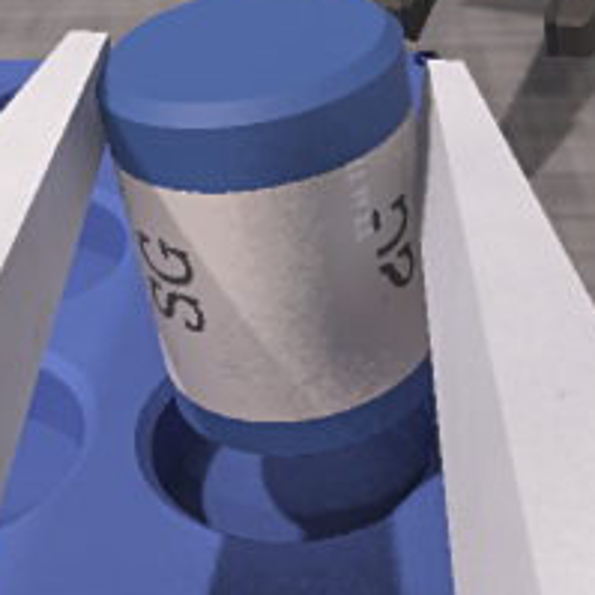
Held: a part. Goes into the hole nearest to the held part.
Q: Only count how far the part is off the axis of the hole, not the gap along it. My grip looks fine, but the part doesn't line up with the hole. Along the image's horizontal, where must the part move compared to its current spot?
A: To the left of it.
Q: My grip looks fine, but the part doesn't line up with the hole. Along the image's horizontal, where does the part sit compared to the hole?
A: To the right of it.
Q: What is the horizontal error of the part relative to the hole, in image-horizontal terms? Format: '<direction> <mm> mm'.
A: right 2.7 mm
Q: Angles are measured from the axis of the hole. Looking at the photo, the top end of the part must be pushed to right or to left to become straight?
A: right
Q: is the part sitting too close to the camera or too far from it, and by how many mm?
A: too far from the camera, 3.7 mm
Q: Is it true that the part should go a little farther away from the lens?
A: No
